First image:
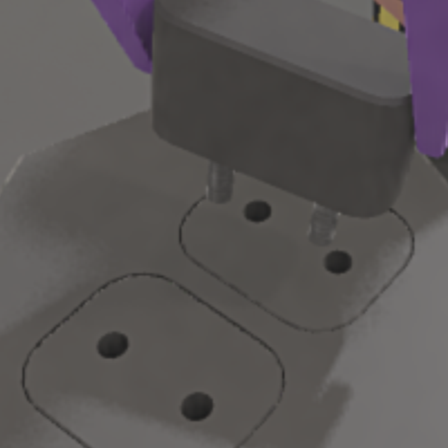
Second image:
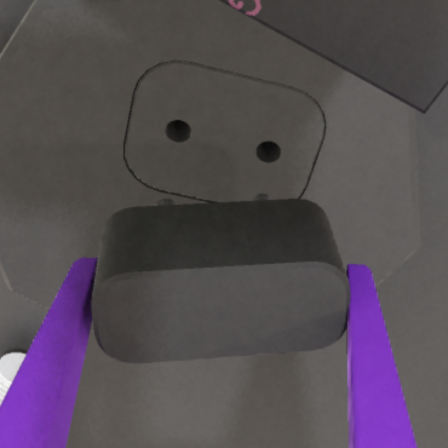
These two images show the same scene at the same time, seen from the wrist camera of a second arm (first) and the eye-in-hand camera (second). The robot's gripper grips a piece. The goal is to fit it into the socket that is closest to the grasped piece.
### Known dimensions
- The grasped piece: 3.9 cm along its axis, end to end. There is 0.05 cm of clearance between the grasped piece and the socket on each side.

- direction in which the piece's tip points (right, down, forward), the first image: [-0.19, 0.68, 0.71]
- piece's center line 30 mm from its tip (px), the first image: (289, 79)
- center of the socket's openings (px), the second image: (223, 141)
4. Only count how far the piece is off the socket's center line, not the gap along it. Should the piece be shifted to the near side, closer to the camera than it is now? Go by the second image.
Yes
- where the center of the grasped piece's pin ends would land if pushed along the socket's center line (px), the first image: (273, 261)
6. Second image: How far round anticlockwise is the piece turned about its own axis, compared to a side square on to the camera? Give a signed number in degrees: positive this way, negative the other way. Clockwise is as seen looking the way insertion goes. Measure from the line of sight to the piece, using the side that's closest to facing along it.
-2
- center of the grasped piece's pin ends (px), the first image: (269, 217)
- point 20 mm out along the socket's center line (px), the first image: (293, 163)
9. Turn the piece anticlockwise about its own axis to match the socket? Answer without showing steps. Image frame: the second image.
no
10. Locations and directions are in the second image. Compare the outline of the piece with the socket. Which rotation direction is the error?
Counterclockwise
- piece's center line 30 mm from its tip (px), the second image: (221, 284)
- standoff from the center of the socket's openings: 12.6 mm
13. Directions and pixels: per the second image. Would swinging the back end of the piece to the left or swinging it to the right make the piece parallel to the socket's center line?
left
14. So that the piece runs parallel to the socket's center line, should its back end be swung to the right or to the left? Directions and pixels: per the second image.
left
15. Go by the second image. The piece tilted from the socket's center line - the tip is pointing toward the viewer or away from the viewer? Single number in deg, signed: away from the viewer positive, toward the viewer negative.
9
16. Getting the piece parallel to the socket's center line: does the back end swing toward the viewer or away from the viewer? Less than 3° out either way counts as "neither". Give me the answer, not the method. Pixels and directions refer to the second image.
away
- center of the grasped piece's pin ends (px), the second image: (214, 204)
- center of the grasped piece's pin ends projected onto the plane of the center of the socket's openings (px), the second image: (217, 169)
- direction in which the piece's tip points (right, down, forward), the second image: [-0.13, -0.49, 0.86]
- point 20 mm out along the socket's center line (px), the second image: (218, 197)
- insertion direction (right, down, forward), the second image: [-0.02, -0.62, 0.79]
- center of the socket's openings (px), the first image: (297, 236)
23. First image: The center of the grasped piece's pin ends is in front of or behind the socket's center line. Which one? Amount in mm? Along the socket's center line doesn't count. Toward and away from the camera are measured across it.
in front, 5.4 mm
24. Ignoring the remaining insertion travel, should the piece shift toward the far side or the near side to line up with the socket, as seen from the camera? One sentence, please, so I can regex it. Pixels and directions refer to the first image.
It should shift toward the far side.
